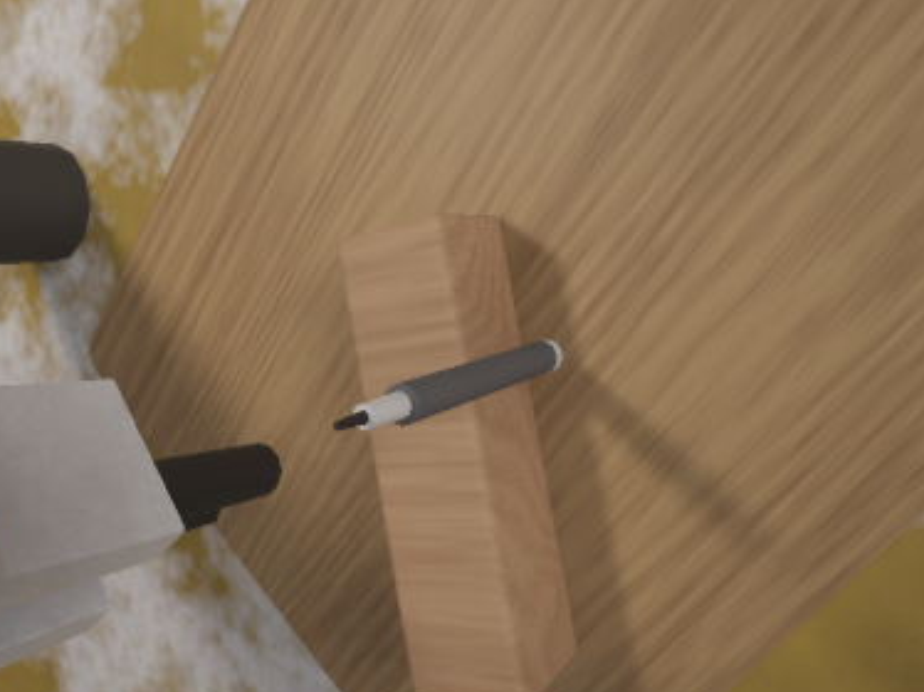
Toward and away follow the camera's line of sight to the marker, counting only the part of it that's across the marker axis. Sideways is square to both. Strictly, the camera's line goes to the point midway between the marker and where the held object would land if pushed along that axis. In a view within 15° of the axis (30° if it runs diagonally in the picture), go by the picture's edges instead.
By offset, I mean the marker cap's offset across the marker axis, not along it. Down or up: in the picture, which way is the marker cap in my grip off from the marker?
down
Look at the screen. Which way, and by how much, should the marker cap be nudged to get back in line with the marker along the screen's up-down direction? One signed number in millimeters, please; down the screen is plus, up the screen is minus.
-3 mm
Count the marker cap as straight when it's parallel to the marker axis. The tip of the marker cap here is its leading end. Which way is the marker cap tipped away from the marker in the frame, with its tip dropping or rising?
dropping
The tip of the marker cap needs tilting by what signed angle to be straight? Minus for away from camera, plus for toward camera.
+15°
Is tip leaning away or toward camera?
away
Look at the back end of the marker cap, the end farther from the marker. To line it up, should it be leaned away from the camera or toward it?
Away
